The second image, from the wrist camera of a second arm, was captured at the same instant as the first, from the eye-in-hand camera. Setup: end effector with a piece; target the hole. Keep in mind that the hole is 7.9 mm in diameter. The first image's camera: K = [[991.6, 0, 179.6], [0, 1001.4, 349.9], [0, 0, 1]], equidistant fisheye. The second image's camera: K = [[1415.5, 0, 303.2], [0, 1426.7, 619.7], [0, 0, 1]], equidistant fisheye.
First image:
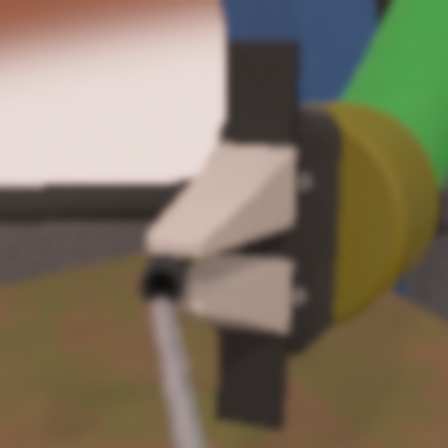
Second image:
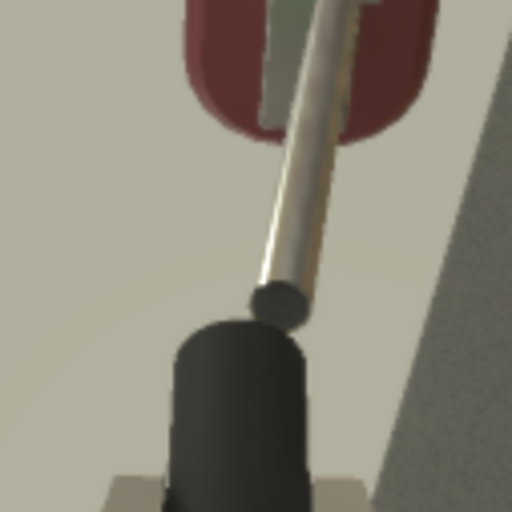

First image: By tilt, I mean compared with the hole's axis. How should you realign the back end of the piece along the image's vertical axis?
Tilt it up

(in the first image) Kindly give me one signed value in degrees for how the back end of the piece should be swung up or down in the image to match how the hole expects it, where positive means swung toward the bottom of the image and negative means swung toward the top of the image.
-7°

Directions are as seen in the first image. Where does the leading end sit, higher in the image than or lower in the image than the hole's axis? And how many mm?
Lower, 3 mm

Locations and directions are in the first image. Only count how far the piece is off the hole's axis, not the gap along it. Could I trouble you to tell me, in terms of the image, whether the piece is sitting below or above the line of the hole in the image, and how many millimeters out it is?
Below, 3 mm
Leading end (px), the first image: [161, 310]
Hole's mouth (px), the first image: [161, 287]
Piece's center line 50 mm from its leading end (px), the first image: [182, 412]
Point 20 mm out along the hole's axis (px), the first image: [153, 308]
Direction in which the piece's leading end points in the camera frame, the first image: [-0.09, -0.39, 0.92]
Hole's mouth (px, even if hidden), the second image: [240, 367]
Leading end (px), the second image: [280, 307]
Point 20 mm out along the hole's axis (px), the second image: [243, 212]
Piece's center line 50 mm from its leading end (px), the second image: [324, 70]
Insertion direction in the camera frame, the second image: [0.02, 0.82, -0.58]
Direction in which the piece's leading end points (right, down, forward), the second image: [-0.09, 0.71, -0.70]
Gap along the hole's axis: 8 mm
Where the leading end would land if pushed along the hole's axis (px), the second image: [281, 374]
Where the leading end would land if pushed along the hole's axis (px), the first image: [164, 301]

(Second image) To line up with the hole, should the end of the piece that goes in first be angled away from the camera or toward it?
away

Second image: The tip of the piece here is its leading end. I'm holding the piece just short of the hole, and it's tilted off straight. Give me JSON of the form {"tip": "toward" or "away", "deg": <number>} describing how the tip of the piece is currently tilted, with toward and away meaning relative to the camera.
{"tip": "toward", "deg": 9}
